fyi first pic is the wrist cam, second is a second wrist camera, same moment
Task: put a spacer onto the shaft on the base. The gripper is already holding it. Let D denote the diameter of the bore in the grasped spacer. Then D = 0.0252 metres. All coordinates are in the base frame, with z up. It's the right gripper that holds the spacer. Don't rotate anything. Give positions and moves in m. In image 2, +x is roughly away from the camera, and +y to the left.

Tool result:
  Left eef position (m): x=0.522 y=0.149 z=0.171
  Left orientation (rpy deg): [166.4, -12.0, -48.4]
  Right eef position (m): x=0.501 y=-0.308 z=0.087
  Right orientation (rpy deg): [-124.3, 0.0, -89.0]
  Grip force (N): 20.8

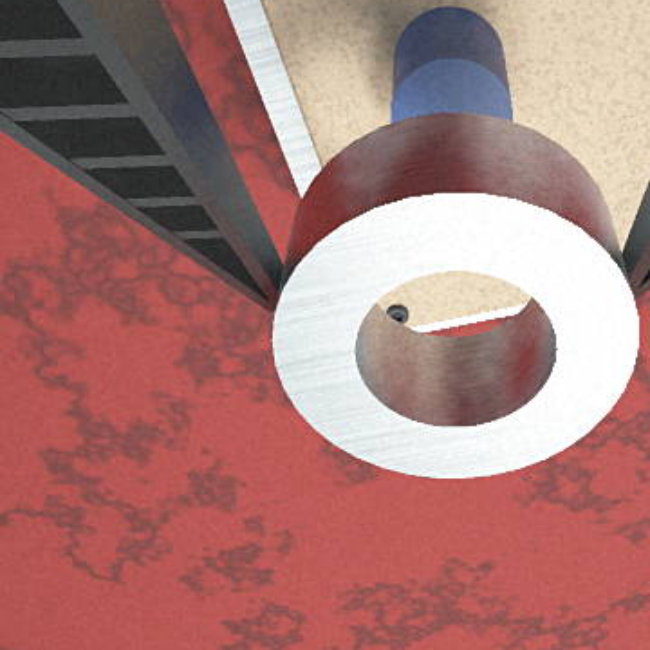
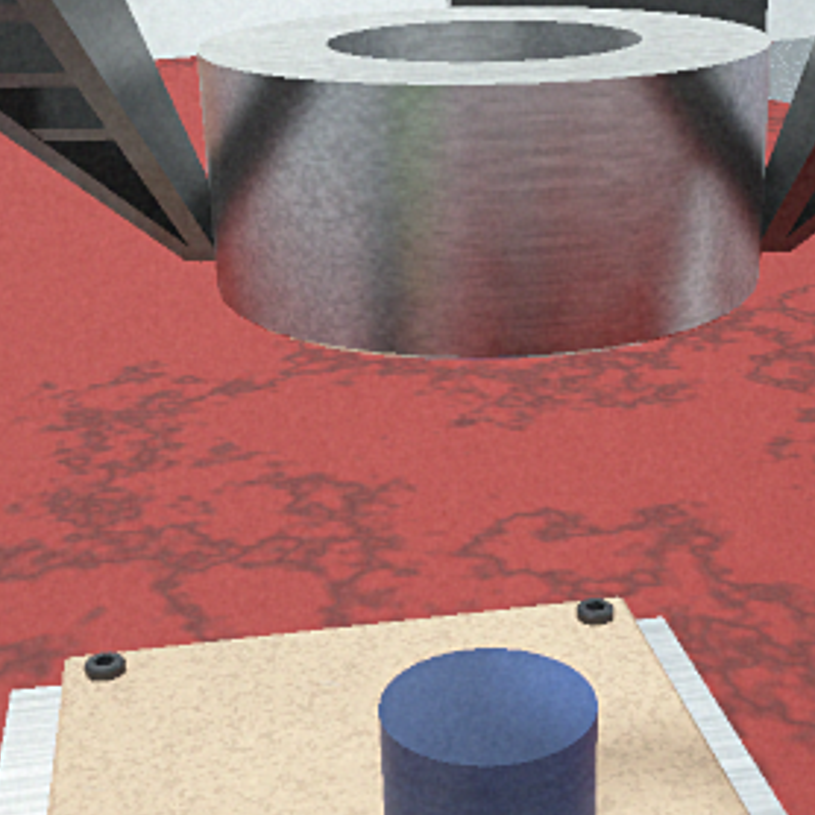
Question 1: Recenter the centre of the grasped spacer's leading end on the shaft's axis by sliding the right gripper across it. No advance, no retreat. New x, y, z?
x=0.500 y=-0.307 z=0.087
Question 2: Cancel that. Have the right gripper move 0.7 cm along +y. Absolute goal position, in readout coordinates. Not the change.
x=0.501 y=-0.301 z=0.087
